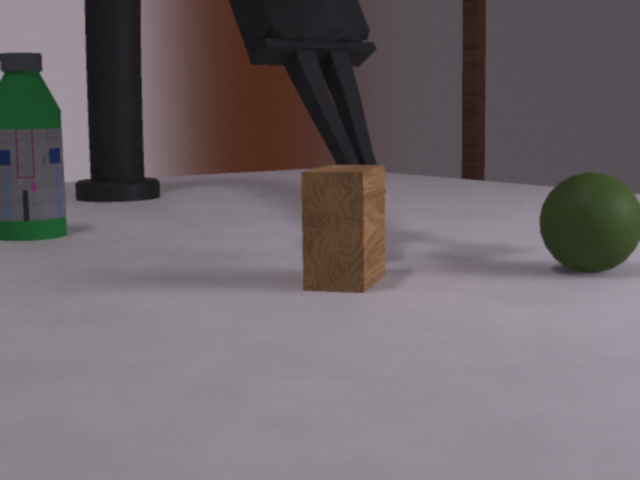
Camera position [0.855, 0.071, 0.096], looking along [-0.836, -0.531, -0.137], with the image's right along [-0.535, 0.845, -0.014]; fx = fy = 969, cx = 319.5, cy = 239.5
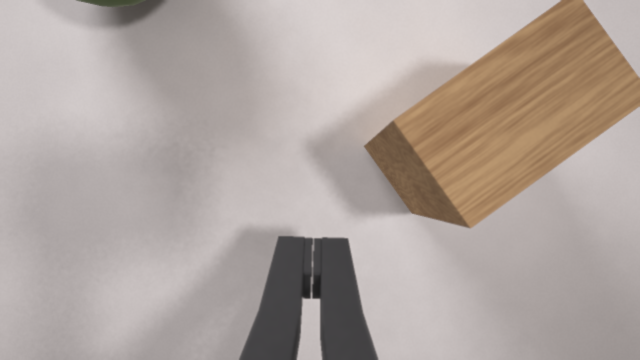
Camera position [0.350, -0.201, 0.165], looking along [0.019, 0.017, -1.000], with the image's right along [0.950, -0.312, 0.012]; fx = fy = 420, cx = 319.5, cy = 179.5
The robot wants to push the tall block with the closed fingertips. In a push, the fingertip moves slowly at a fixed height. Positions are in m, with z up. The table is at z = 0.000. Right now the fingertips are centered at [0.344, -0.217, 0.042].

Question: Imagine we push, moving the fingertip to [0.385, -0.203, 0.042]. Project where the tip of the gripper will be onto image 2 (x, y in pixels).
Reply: [427, 161]

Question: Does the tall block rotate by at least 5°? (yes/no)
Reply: no
